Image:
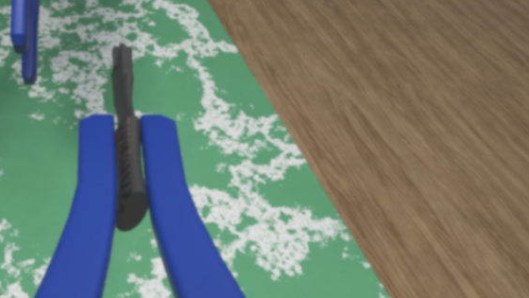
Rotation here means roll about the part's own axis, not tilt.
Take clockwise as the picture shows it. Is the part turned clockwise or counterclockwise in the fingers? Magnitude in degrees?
Clockwise, 14°

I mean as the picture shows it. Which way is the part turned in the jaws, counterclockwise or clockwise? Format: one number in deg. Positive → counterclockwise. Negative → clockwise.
-14

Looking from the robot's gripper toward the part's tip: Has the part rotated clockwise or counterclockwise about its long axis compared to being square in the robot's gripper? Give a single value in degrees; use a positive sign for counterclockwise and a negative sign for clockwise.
-14

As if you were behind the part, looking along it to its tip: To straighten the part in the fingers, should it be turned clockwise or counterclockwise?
Counterclockwise
